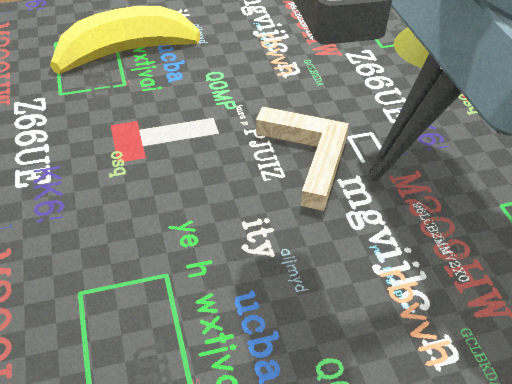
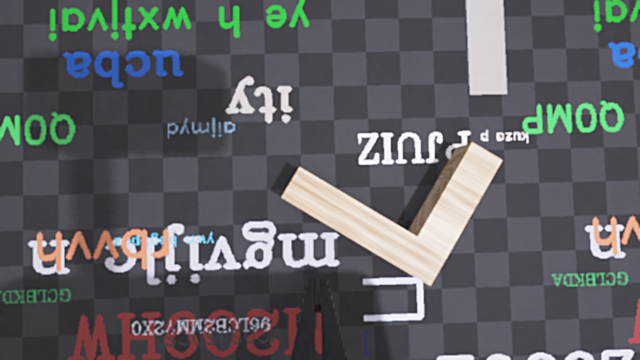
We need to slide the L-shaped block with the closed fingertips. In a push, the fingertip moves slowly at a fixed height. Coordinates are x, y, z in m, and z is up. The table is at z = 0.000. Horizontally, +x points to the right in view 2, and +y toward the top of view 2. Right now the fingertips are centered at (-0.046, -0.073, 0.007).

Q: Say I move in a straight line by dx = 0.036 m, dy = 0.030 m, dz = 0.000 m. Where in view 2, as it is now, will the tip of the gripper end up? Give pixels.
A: (394, 217)

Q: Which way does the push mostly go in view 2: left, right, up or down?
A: right

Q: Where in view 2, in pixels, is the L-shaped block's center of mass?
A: (397, 213)

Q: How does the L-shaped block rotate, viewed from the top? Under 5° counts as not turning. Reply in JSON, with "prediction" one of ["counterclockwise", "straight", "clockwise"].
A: {"prediction": "straight"}
